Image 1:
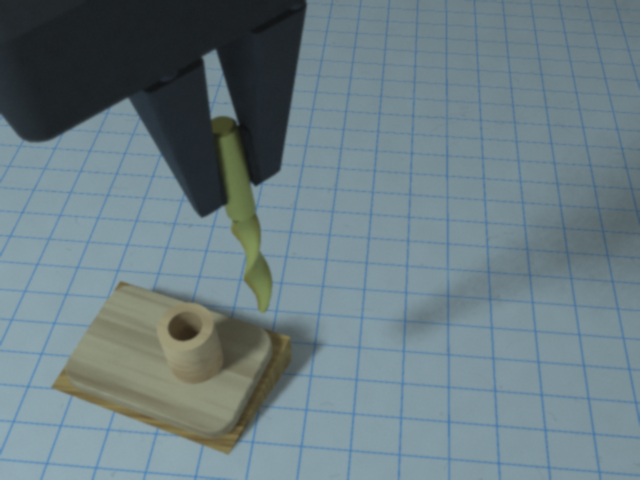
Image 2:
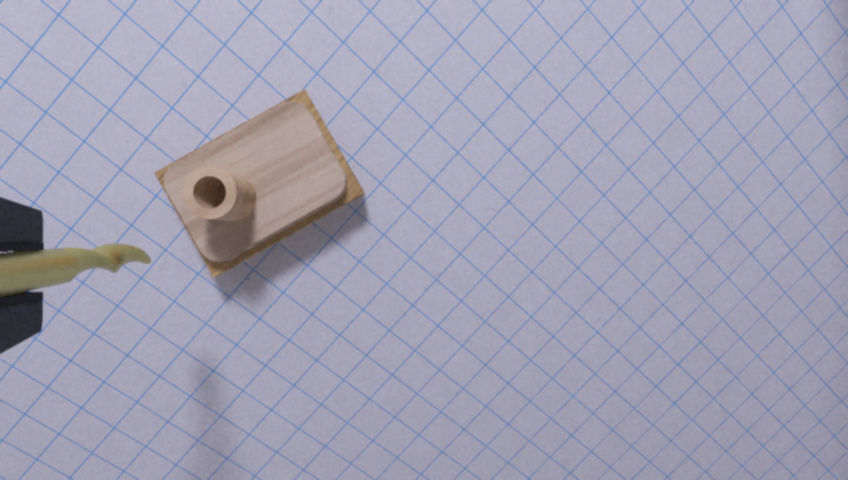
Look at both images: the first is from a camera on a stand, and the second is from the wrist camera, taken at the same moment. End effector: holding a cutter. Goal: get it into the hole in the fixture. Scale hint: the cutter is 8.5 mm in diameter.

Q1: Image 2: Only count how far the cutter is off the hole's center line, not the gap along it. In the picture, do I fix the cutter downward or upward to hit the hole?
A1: Fix it upward in the picture.
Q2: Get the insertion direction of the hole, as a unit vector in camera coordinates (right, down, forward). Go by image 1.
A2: [0.09, 0.61, 0.79]
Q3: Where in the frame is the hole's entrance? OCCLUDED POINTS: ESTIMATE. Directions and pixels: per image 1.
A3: [185, 326]
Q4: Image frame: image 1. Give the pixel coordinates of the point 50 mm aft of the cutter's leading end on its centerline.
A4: [235, 185]
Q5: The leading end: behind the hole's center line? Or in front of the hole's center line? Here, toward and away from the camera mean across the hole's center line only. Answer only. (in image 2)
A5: Behind
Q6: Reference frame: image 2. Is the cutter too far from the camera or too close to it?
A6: Too far from the camera, by 15.3 mm.
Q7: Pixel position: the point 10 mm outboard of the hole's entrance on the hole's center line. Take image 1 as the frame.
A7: [179, 308]
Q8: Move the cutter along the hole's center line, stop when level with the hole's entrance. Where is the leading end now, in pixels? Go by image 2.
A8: [160, 253]
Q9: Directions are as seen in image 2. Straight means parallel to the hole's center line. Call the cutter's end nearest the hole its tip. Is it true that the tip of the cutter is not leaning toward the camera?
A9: Yes
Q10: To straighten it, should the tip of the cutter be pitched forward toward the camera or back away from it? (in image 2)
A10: The tip should be pitched forward toward the camera.
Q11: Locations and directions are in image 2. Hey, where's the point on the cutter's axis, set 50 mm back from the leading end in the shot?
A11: [28, 270]
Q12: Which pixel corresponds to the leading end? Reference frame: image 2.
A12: [139, 254]
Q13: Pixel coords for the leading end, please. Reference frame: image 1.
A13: [263, 302]
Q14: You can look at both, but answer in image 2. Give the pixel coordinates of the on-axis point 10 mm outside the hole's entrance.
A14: [196, 189]
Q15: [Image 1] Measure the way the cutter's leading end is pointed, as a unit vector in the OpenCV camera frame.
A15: [0.12, 0.68, 0.72]
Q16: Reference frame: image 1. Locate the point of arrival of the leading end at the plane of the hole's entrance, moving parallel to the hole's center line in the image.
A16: [268, 324]
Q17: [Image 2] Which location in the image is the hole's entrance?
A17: [209, 192]
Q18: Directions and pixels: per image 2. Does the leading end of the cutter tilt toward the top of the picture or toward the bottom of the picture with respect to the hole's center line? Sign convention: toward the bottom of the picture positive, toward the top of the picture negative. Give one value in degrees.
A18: -2
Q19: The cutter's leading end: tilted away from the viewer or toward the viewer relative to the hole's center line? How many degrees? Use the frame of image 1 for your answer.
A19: Toward, 6°
